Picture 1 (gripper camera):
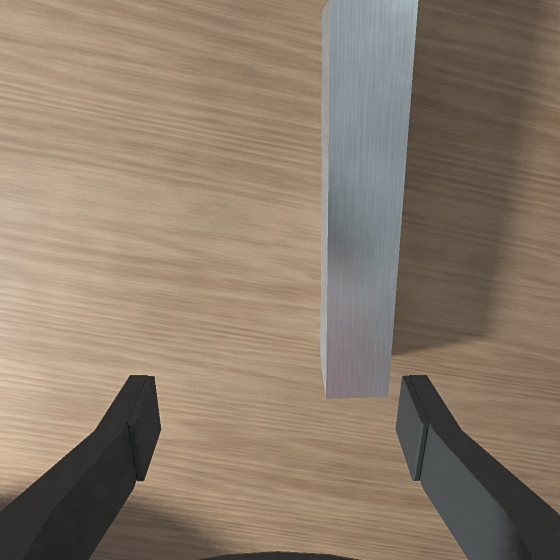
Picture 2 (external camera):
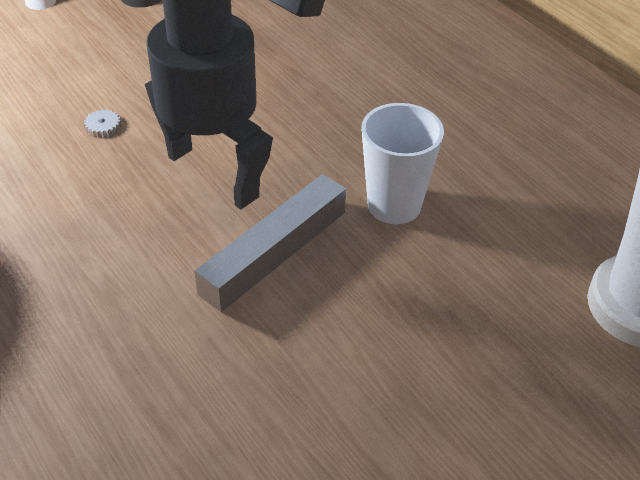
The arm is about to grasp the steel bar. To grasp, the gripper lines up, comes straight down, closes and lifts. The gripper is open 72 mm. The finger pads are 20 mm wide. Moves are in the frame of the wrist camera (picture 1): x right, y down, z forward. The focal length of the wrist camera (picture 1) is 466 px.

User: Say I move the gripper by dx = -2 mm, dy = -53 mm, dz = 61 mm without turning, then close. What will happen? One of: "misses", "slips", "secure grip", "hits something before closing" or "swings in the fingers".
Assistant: hits something before closing

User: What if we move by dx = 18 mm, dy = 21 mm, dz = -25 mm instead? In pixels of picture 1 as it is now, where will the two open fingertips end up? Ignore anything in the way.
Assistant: (205, 513) and (496, 513)

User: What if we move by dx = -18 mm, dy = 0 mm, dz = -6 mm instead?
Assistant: (89, 408) and (340, 407)

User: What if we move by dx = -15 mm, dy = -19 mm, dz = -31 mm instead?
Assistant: (60, 355) and (368, 355)

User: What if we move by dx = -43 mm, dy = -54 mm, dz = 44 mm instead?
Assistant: (78, 235) and (260, 235)

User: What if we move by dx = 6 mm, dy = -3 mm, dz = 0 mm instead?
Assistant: (177, 393) and (416, 393)

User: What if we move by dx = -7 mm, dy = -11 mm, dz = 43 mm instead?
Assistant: (167, 346) and (351, 346)
